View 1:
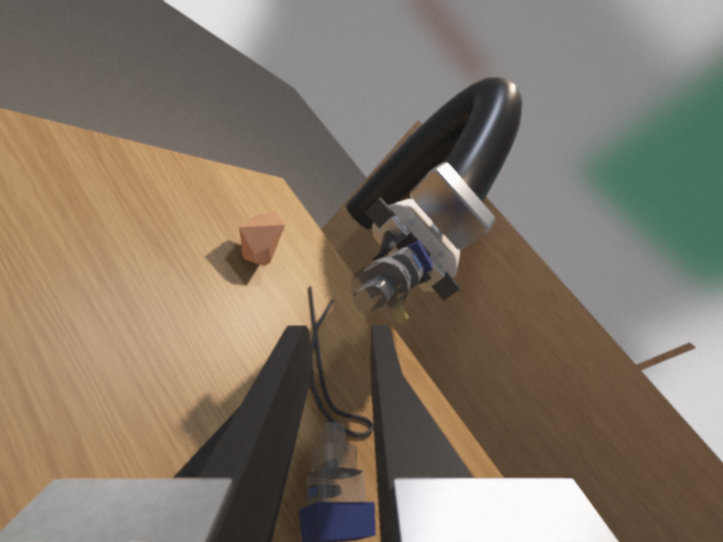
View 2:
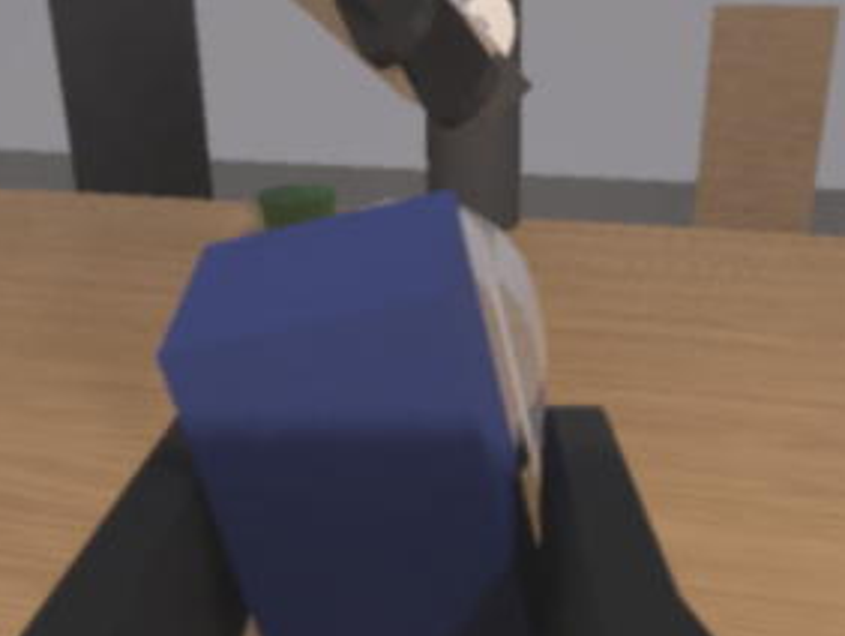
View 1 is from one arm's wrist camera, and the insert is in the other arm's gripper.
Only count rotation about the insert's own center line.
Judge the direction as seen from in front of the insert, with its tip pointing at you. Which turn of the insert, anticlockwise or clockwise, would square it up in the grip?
Anticlockwise
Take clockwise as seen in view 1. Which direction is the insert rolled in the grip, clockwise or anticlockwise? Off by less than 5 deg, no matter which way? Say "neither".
Clockwise
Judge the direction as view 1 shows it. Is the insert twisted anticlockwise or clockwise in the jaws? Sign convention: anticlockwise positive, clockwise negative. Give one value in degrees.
-13
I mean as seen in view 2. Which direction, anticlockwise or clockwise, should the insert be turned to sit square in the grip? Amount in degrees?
Clockwise, 13 deg
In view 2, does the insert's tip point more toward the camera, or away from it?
Away
